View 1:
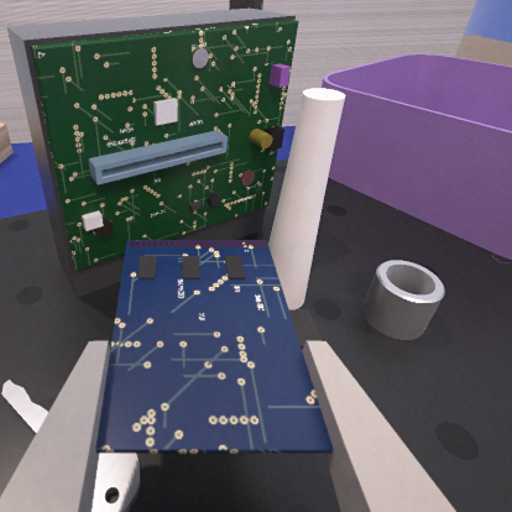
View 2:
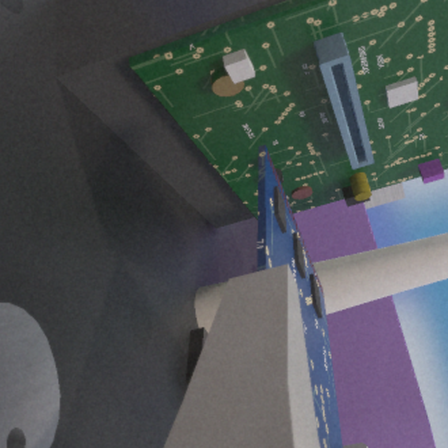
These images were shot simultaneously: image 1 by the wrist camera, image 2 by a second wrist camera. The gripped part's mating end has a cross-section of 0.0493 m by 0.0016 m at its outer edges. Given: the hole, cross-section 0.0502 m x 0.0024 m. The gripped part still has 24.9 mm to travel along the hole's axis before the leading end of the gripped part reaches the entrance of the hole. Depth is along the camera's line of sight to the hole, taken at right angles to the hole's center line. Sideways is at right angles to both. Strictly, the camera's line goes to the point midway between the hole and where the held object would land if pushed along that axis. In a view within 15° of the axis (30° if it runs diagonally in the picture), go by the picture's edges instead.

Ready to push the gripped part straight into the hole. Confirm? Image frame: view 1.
Not yet. Swing the gripped part's back end 22.6° toward the top of the picture and 18.0° away from the viewer, pivoting on its leading end. Shift the gripped part 14.4 mm toward the top of the picture and 15.7 mm toward the viewer. Then push it straight in.
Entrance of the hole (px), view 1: (166, 158)
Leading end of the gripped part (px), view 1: (196, 241)
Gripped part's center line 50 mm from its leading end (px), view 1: (207, 368)
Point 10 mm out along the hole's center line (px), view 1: (179, 169)
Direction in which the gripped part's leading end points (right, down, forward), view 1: [0.00, -0.58, 0.82]
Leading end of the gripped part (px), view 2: (293, 224)
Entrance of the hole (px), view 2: (351, 121)
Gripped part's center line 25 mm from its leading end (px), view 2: (299, 296)
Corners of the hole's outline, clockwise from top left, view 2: (331, 67), (341, 64), (366, 162), (358, 164)
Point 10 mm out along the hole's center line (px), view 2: (360, 152)
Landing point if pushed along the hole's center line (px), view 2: (275, 142)
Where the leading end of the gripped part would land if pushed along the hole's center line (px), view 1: (164, 207)

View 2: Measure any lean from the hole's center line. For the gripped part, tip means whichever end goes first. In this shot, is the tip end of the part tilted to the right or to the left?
It's tilted to the right.

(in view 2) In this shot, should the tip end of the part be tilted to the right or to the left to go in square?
It should be tilted to the left.
